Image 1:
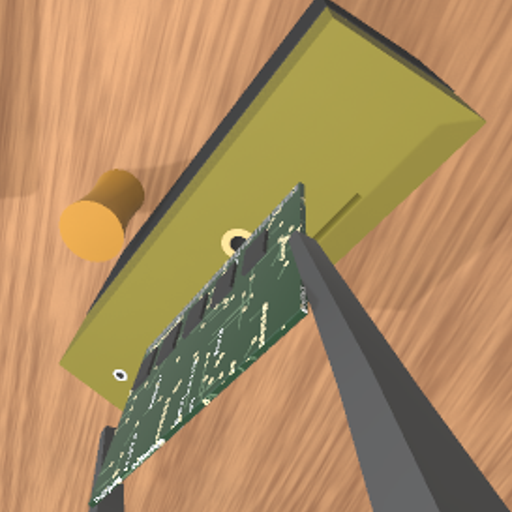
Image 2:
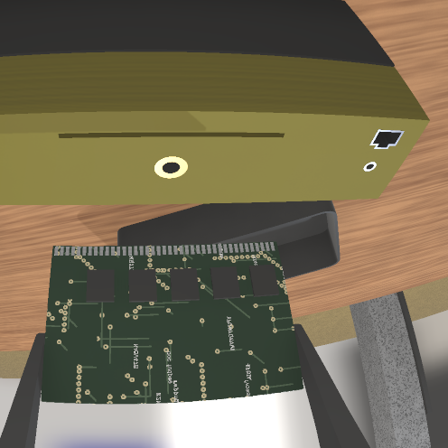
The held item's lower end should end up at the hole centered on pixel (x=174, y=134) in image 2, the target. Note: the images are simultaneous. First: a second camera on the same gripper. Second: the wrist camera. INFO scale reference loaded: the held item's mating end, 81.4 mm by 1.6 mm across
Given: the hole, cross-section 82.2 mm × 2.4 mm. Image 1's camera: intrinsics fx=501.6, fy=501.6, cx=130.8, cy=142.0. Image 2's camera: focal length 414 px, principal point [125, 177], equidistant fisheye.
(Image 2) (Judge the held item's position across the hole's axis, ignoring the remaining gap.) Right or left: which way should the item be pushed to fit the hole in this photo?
It should be pushed to the right.
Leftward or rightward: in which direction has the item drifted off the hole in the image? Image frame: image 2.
Leftward
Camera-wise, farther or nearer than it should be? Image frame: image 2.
Farther
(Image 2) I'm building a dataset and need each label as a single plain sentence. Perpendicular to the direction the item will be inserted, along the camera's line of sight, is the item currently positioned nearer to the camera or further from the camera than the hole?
It is positioned further from the camera.
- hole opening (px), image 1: [280, 273]
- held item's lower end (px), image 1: [216, 276]
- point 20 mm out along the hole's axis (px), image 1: [278, 308]
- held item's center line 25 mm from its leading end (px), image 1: [203, 330]
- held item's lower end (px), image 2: [167, 245]
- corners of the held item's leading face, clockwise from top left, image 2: [58, 245], [271, 241], [270, 243], [58, 247]
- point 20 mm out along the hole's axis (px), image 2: [180, 179]
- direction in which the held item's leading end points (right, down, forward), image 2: [-0.01, -0.78, 0.63]
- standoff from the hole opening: 30.4 mm
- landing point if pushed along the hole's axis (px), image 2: [162, 178]
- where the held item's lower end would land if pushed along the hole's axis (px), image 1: [228, 227]
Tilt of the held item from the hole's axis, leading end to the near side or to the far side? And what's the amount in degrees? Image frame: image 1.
0°
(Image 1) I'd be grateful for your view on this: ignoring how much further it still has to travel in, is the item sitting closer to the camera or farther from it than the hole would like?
closer
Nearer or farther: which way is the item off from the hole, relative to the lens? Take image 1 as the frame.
Nearer
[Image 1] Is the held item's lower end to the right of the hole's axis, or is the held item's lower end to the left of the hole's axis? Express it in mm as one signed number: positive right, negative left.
-20.3
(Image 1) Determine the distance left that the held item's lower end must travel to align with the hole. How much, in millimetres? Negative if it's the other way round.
-20.3
